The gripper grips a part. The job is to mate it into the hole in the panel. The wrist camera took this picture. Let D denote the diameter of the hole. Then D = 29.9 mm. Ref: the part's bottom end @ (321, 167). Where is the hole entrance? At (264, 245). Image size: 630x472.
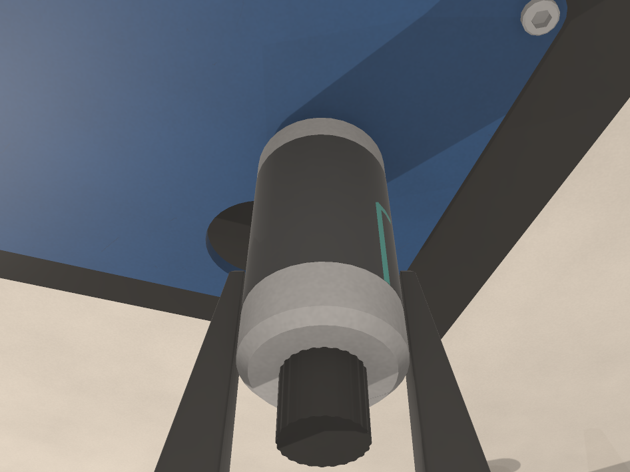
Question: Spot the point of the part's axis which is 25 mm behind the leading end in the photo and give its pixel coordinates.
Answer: (321, 241)
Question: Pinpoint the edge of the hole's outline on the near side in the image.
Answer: (265, 200)
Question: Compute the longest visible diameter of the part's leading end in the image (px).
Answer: 106
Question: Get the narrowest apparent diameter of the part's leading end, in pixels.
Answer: 87
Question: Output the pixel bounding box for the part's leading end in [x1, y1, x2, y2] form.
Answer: [268, 121, 374, 209]
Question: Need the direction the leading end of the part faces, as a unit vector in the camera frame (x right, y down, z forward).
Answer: [-0.01, -0.67, 0.74]
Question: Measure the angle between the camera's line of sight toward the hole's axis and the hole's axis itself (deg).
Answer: 45
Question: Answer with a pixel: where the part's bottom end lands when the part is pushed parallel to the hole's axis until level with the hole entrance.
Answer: (321, 163)
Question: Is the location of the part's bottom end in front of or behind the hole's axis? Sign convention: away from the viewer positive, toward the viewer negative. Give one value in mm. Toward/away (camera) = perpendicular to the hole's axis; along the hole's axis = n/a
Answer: -27.0
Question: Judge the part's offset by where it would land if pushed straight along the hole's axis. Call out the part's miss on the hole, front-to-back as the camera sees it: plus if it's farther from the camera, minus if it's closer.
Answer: -27.0 mm
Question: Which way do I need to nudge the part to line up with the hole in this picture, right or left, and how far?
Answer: Left, 12.5 mm
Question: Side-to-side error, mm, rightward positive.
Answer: 12.5 mm
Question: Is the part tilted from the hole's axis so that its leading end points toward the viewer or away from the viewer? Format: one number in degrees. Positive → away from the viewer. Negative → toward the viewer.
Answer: 3
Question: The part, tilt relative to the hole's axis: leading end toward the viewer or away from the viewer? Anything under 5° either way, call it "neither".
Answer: neither
